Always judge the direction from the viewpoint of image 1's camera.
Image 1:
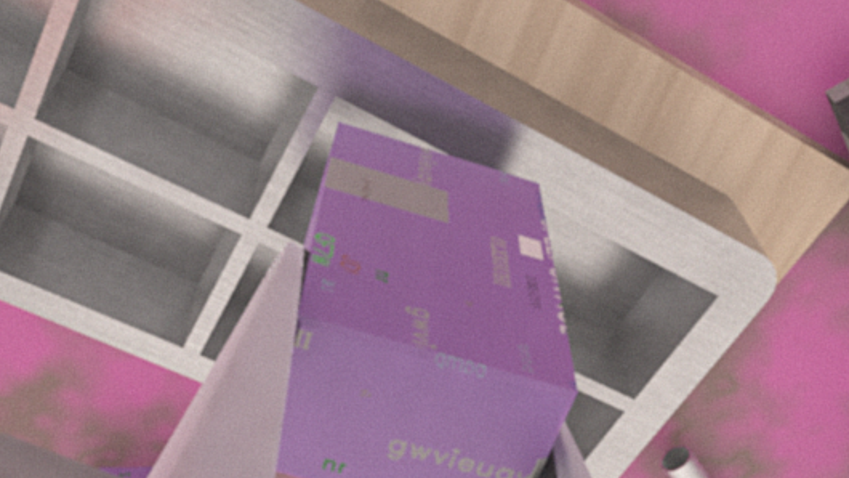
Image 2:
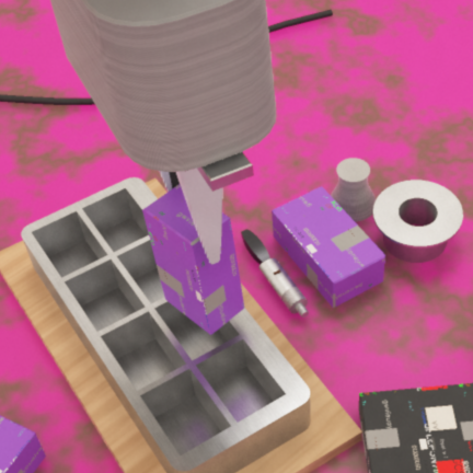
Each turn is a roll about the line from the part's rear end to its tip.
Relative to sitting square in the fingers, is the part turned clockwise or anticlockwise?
anticlockwise
